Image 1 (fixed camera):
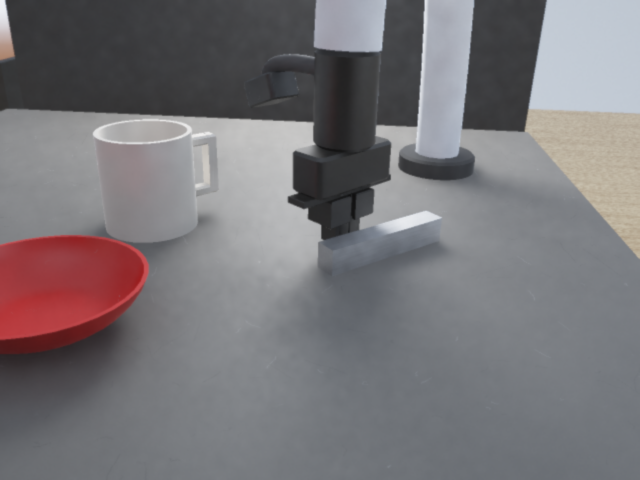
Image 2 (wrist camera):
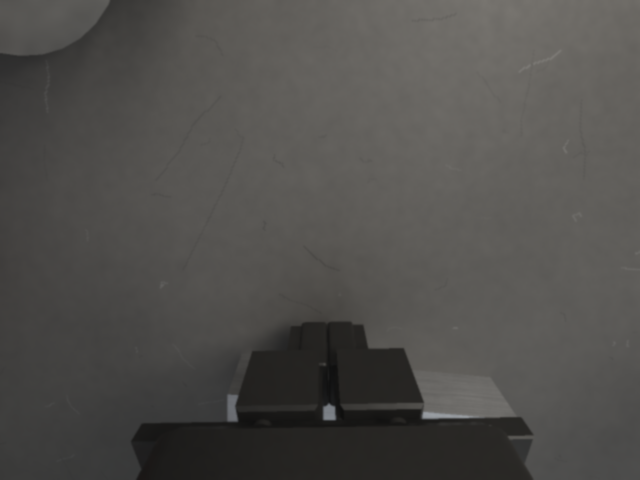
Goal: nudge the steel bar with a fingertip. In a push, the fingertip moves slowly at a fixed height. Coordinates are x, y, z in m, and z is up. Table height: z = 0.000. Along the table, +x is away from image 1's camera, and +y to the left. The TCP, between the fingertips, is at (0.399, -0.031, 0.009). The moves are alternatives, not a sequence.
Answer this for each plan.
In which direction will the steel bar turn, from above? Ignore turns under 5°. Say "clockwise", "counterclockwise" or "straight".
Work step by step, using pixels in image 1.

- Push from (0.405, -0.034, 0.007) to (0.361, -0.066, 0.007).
Center of mass: (382, 241)
Path: (342, 236) to (385, 260)
Looking along the push, its line passes 0.017 m right of the center of mass.
Pushing on the right turns it counterclockwise.
Answer: counterclockwise

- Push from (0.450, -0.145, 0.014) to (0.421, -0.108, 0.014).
Center of mass: (382, 241)
Path: (459, 213) to (425, 224)
The line of the push goes through the center of mass.
That leaves almost no lever to turn it.
Answer: straight
